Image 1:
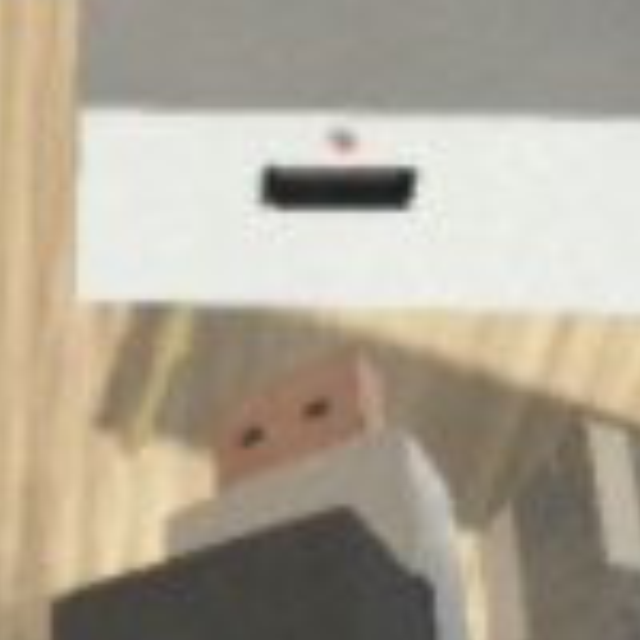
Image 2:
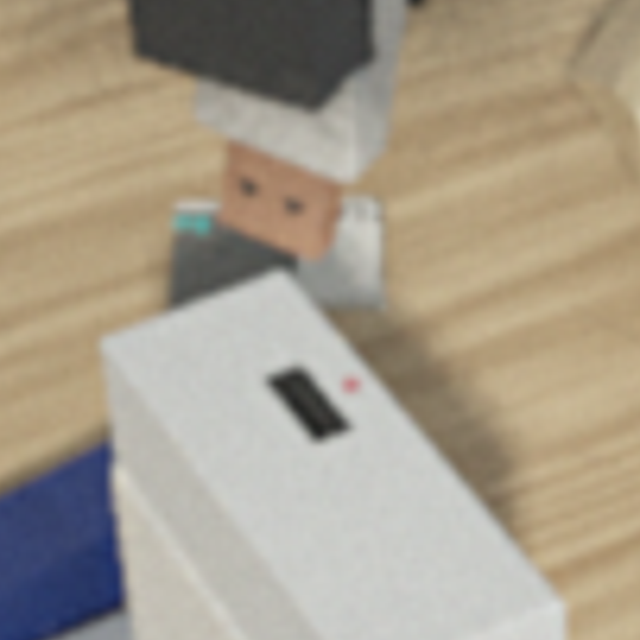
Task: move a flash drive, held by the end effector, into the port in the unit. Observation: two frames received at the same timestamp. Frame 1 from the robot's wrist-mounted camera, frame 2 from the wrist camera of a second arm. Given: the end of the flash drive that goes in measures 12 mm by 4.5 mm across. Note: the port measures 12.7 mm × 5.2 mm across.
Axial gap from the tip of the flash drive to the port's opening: 21.2 mm
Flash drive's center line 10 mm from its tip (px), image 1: (301, 483)
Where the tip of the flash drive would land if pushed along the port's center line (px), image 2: (288, 381)
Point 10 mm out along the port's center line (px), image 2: (303, 334)
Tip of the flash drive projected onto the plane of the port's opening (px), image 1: (284, 189)
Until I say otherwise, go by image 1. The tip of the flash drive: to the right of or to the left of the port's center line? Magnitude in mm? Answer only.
Left, 4.2 mm
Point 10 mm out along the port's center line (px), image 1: (343, 279)
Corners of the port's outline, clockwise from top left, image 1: (261, 164), (420, 167), (411, 212), (256, 209)
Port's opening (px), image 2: (308, 403)
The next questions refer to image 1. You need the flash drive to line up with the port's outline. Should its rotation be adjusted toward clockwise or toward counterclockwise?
It should be adjusted toward clockwise.
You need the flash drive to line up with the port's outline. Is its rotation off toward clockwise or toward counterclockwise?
It's off toward counterclockwise.
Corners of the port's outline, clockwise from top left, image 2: (260, 378), (301, 361), (356, 429), (314, 446)
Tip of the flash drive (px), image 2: (277, 232)
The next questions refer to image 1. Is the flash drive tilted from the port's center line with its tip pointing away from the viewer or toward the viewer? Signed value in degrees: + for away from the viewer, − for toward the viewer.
10
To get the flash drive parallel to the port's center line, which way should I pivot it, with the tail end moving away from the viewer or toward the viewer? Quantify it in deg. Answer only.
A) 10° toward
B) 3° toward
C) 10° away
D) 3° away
C
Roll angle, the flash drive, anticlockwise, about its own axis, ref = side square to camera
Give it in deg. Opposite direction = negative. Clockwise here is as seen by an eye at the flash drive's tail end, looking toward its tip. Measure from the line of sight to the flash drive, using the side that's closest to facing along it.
24
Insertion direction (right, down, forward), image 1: [0.07, -0.80, 0.60]
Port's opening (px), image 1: (337, 188)
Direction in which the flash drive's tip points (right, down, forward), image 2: [-0.15, 0.77, 0.62]
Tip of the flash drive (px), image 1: (293, 391)
